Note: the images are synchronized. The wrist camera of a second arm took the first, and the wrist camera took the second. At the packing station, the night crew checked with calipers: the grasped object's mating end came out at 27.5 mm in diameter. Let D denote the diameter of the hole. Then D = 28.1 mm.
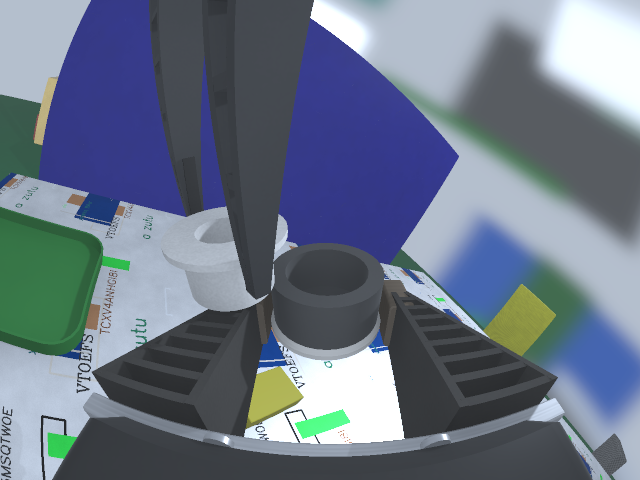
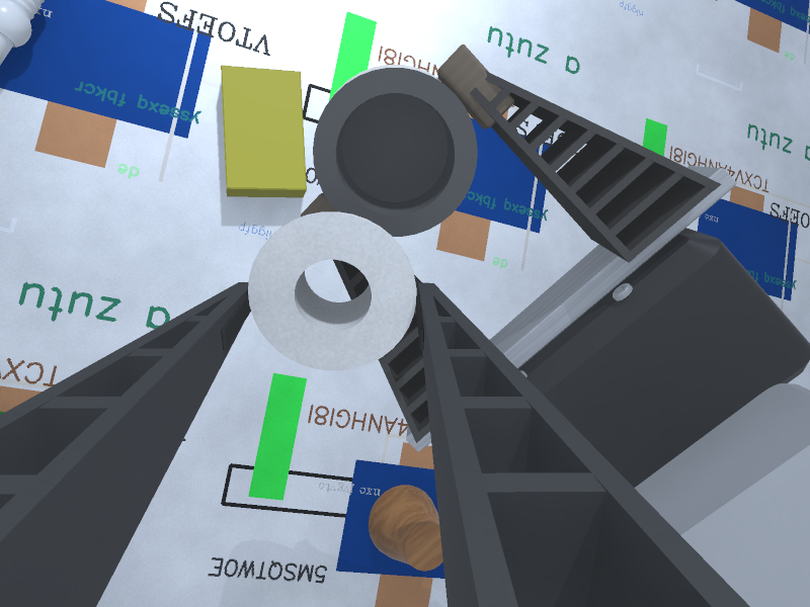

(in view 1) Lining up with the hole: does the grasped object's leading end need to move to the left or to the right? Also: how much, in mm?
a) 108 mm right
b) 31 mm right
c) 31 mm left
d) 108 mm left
b
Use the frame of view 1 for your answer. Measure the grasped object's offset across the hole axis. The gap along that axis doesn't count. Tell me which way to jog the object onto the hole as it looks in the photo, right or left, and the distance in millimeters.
Right, 31 millimeters
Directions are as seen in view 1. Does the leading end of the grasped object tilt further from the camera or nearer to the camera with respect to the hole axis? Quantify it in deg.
1.4° further
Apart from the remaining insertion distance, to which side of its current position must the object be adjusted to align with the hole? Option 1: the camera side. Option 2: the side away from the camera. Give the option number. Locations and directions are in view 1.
2
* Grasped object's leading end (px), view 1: (232, 281)
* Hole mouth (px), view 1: (327, 269)
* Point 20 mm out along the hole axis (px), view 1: (328, 214)
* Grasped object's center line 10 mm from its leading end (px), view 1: (227, 255)
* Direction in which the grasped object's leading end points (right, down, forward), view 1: [-0.03, 0.88, 0.47]
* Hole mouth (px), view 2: (395, 156)
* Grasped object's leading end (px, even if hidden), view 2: (338, 271)
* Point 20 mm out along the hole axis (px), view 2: (396, 167)
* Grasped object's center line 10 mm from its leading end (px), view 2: (335, 283)
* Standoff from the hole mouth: 1 mm
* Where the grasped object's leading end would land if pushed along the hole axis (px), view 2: (338, 270)
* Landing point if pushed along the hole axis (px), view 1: (232, 283)
